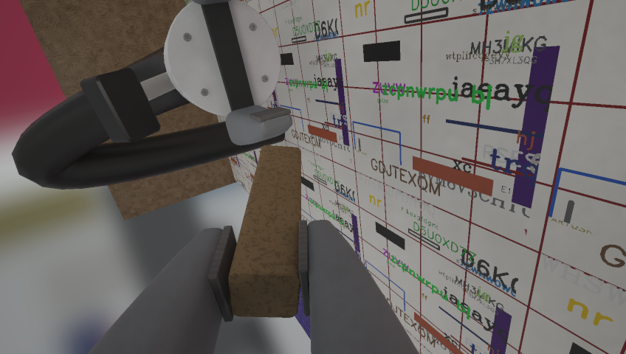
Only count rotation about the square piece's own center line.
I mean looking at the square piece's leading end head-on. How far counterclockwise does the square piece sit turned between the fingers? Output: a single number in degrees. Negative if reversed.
+9
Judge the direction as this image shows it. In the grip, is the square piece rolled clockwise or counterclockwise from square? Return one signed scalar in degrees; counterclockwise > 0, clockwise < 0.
-9
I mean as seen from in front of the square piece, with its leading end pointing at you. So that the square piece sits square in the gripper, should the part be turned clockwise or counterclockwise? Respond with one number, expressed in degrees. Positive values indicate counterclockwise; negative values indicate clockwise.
-9
